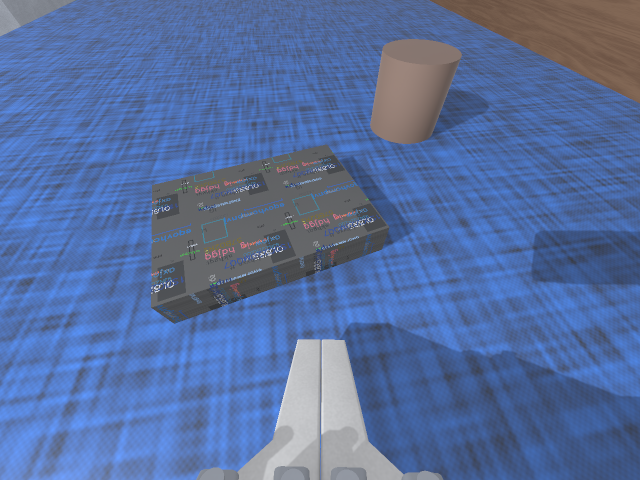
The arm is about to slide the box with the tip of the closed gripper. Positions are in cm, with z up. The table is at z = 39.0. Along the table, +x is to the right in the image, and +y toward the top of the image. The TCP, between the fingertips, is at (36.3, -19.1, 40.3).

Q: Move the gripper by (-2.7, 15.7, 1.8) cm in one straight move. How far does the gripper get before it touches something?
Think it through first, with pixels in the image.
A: Path of the gripper's tip: (321, 366) to (283, 121)
Height above the table: 1.3 cm to 3.1 cm
After 4.3 cm, a finger hits the box at (286, 261).
Answer: About 4.3 cm

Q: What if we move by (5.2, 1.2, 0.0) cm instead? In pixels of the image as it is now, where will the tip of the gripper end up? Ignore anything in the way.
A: (444, 336)

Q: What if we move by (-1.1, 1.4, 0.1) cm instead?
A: (295, 329)

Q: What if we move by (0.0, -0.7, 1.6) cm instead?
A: (321, 382)

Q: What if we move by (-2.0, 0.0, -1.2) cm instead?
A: (274, 372)
